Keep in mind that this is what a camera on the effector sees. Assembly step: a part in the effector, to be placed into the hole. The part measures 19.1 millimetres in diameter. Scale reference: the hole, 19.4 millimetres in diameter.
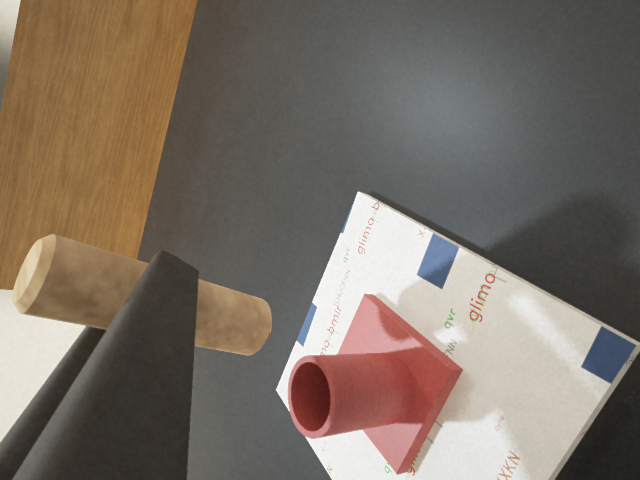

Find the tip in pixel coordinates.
(257, 327)
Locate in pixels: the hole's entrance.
(309, 395)
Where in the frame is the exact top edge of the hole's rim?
(308, 361)
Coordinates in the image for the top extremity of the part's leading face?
(259, 305)
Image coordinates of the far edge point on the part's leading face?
(243, 328)
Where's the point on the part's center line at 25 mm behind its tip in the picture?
(192, 311)
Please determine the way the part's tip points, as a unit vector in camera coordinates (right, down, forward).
[0.67, 0.33, 0.67]
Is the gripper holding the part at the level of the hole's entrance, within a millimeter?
no
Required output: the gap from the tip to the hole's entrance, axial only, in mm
6
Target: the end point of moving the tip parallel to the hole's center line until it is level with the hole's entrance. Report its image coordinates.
(272, 327)
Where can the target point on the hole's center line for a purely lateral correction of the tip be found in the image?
(292, 397)
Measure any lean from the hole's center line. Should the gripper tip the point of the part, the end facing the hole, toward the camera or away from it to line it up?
Toward the camera
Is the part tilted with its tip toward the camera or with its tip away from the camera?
It's tilted 9° with its tip away from the camera.
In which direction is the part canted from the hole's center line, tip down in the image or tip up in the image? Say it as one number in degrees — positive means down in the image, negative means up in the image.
+9
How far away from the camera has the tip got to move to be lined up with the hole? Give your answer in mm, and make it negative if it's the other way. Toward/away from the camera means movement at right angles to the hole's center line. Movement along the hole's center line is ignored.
-20
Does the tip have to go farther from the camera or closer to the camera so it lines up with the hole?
closer
